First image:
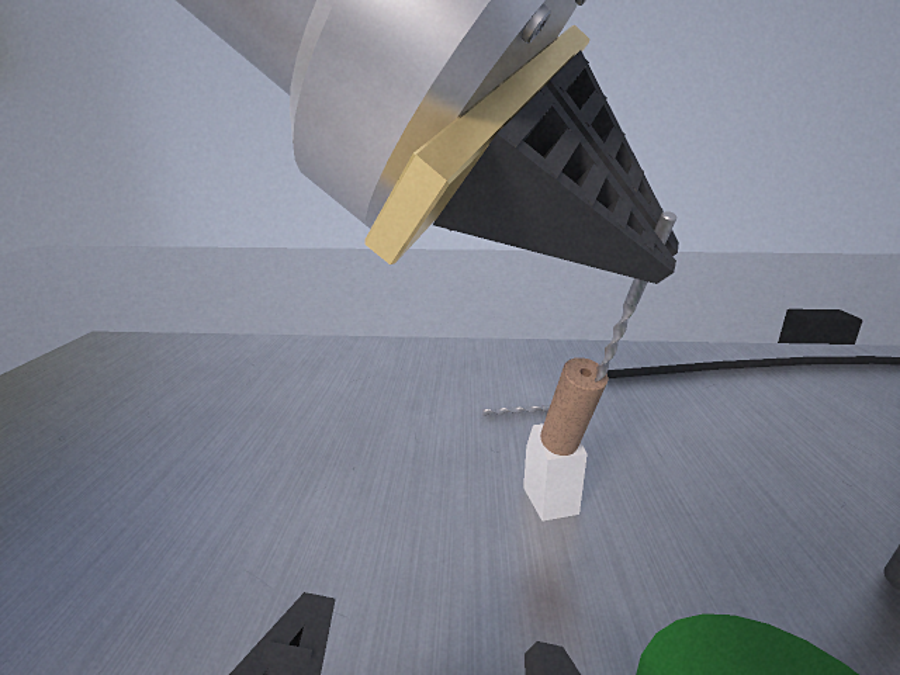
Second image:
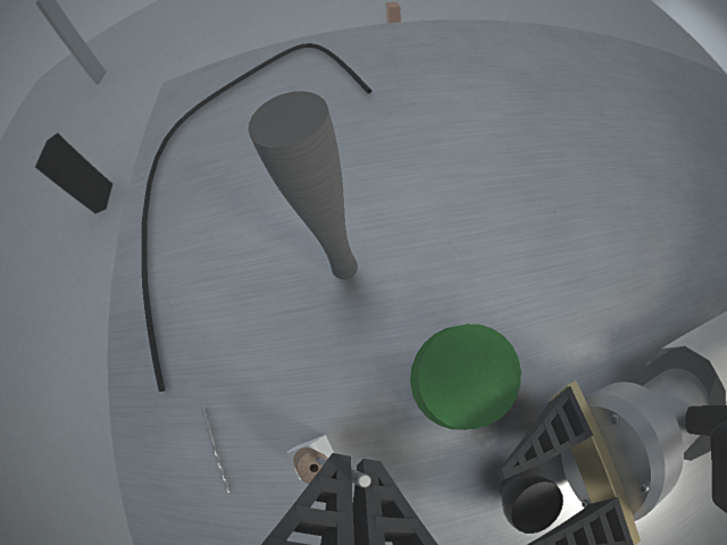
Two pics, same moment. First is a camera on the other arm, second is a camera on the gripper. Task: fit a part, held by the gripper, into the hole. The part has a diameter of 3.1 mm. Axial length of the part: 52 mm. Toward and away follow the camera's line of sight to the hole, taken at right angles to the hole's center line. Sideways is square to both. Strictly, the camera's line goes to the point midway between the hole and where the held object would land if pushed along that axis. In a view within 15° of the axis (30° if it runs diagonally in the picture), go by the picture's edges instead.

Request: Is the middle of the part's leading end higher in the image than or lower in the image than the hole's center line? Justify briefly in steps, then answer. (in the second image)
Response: Leading end at (319, 459), hole at (314, 468)
Gap along the axis ≈ 0.3 mm
Pushed straight in, it lands at (319, 459)
Its miss has a component of 8.6 px toward the top of the picture
Scale that way ≈ 2.65 px/mm
Offset = 8.6 / 2.65 = 3.2 mm
Final answer: higher
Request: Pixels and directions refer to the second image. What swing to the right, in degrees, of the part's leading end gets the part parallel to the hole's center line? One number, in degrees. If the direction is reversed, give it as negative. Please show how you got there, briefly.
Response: Leading end at (319, 459)
50 mm back along its center line: (362, 479)
If it were straight, that would be at (345, 477)
The difference has a component of 16.2 px to the right
At about 4.62 px/mm, that's 16.2 / 4.62 = 3.5 mm
Its back end leans asin(3.5 / 50) = 4° that way, so its leading end points to the left
Final answer: 4
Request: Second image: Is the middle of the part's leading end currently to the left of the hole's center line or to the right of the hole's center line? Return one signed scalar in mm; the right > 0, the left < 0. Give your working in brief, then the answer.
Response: Leading end at (319, 459), hole at (314, 468)
Gap along the axis ≈ 0.3 mm
Pushed straight in, it lands at (319, 459)
Its miss has a component of 5.0 px to the right
Scale that way ≈ 2.8 px/mm
Offset = 5.0 / 2.8 = 1.8 mm
Final answer: 1.8
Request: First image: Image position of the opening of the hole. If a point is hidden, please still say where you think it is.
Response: (585, 372)
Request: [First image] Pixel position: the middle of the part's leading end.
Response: (597, 378)
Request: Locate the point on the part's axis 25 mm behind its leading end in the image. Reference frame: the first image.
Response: (626, 313)
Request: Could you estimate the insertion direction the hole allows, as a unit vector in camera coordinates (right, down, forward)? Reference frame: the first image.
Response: [-0.08, 0.75, 0.65]
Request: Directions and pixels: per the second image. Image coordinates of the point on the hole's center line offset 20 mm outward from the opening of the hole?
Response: (320, 475)
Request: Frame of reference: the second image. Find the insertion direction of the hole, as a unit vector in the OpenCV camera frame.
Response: [-0.24, 0.46, 0.85]
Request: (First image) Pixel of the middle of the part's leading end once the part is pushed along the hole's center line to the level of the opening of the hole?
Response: (597, 379)
